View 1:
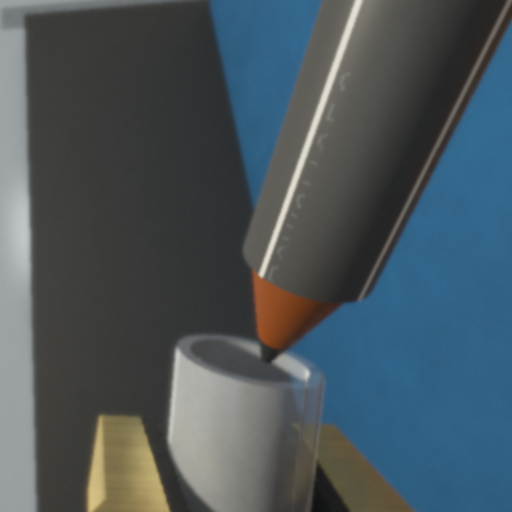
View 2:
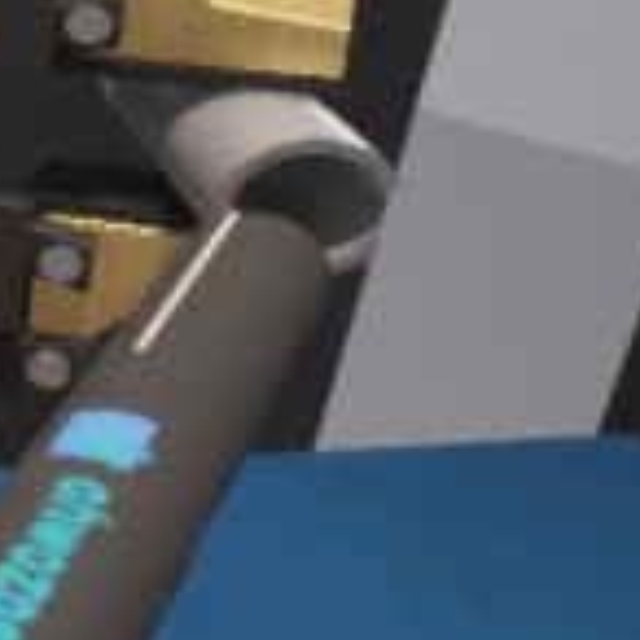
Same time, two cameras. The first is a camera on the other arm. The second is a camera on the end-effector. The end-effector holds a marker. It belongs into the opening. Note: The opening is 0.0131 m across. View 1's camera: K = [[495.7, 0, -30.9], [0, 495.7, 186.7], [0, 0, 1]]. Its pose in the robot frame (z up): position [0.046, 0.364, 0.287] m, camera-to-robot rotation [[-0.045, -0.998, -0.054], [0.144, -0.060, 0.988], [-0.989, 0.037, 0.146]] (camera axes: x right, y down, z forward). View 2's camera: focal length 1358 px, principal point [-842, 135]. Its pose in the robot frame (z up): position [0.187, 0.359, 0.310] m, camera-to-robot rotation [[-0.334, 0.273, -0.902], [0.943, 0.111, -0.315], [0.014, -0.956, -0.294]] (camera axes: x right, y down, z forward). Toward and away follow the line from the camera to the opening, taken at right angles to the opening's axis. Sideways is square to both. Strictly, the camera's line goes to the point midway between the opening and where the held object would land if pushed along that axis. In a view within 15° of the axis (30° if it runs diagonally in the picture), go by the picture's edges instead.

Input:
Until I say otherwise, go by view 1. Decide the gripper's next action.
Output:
Swing the marker's rear end 10° to the left and 25° further from the camera, pivoting on its leading end. Move the marker 2 mm to the left and 1 mm further from the camera. Then slide it straight in.
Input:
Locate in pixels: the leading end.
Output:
[266, 359]
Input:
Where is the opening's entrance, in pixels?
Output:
[246, 358]
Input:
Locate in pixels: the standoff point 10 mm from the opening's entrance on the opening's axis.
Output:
[254, 280]
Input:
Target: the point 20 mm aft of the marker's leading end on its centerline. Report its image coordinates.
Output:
[321, 223]
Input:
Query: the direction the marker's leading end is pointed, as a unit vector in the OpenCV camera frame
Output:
[0.02, 0.86, 0.51]
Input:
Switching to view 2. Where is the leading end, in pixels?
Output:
[282, 223]
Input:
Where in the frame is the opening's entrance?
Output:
[306, 209]
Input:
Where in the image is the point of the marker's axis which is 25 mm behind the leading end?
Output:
[230, 306]
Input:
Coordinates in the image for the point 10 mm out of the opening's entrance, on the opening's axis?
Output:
[347, 251]
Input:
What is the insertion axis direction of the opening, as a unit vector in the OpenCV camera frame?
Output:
[0.33, -0.37, 0.87]
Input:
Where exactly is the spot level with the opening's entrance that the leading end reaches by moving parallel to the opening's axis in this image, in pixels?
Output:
[279, 219]
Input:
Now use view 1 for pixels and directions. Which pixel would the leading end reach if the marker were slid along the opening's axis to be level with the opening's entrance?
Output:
[265, 366]
